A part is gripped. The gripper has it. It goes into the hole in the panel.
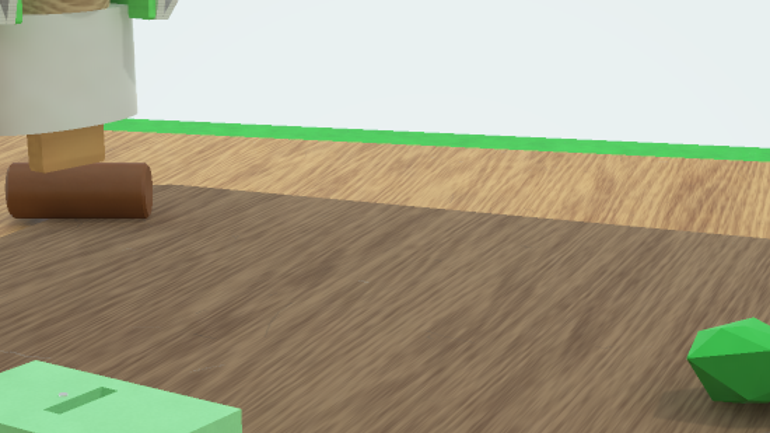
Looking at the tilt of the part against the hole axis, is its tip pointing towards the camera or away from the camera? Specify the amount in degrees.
0 degrees
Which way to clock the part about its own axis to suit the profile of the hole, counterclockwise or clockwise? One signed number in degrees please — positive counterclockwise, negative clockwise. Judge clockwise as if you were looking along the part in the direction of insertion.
5
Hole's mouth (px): [81, 400]
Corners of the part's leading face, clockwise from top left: [31, 170], [90, 158], [103, 161], [44, 173]
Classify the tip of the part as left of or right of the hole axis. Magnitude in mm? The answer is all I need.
Right, 0.6 mm
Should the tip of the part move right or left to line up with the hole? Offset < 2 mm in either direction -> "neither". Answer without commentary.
neither
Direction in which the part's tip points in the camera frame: [0.00, 0.95, 0.32]
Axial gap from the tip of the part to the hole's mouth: 47.0 mm
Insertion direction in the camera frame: [0.00, 0.95, 0.32]
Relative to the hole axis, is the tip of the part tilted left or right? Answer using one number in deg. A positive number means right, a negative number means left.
0
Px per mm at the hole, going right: 4.8
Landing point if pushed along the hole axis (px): [82, 372]
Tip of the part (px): [68, 165]
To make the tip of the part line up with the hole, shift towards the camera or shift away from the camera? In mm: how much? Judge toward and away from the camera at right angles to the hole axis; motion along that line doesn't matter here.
Towards, 19.0 mm
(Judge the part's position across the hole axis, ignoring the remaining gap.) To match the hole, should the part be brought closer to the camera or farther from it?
Closer
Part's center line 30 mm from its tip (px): [58, 24]
